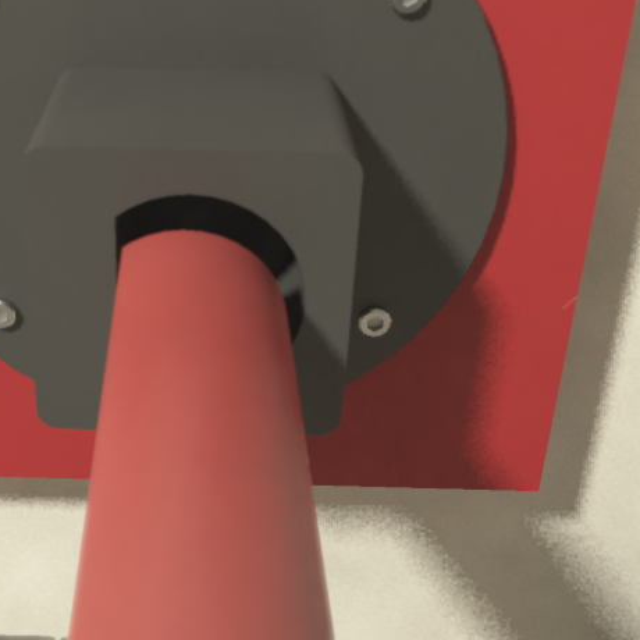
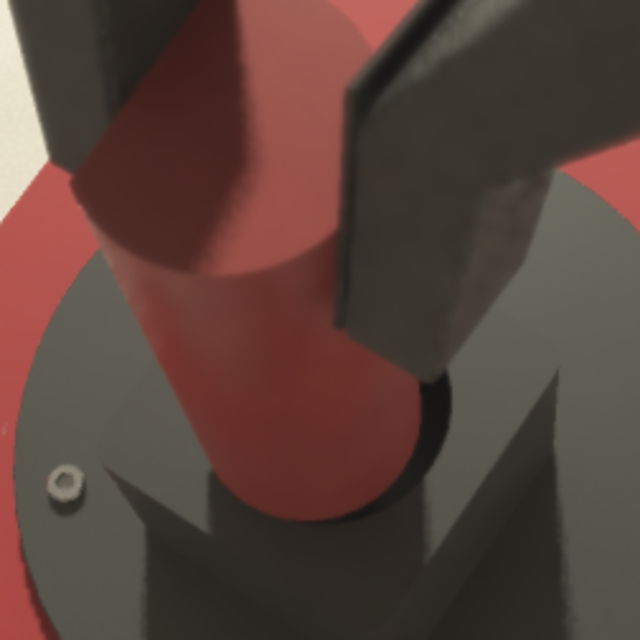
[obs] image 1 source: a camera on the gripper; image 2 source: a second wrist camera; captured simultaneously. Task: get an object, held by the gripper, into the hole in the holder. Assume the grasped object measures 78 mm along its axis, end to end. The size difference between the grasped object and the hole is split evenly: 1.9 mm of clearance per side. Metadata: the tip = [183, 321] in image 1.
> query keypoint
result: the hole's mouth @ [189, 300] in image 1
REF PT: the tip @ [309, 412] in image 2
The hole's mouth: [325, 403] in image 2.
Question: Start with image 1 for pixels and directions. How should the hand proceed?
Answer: Shift the object 2.4 mm toward the camera. Then push it straight in.
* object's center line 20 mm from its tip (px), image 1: [181, 415]
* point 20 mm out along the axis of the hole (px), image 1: [184, 389]
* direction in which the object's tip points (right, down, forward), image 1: [0.01, -0.45, 0.89]
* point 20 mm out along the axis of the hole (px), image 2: [309, 344]
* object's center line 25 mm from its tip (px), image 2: [288, 342]
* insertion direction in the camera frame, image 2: [0.11, 0.30, 0.95]
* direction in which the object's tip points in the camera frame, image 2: [0.10, 0.28, 0.96]
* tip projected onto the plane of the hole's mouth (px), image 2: [310, 416]
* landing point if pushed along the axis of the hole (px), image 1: [184, 316]
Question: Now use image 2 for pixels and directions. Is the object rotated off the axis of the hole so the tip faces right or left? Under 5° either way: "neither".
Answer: neither
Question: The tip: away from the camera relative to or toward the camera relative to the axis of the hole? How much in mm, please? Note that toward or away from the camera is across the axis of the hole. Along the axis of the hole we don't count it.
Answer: 1.0 mm toward
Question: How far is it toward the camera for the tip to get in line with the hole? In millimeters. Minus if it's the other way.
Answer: -1.0
